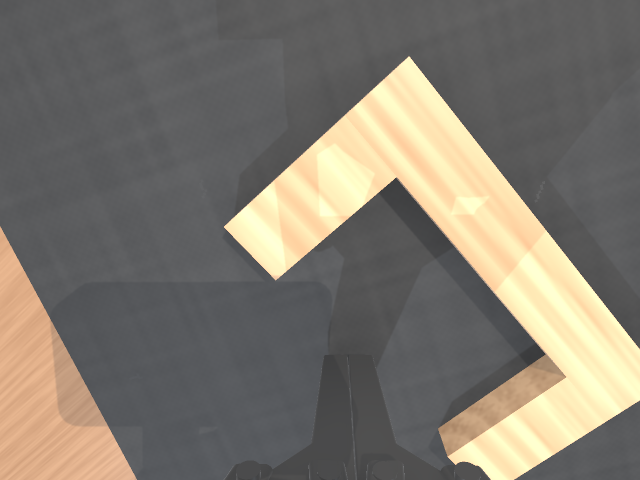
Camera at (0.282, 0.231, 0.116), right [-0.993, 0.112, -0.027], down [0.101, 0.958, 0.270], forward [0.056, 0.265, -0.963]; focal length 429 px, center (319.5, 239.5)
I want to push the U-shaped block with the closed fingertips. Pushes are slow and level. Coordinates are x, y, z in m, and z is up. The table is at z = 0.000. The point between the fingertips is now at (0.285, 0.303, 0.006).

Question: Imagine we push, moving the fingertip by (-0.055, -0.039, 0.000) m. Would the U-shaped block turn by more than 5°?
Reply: No.

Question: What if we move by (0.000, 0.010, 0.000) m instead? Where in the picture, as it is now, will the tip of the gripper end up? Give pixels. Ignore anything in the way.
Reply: (351, 405)

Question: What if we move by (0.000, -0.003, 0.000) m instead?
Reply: (347, 366)
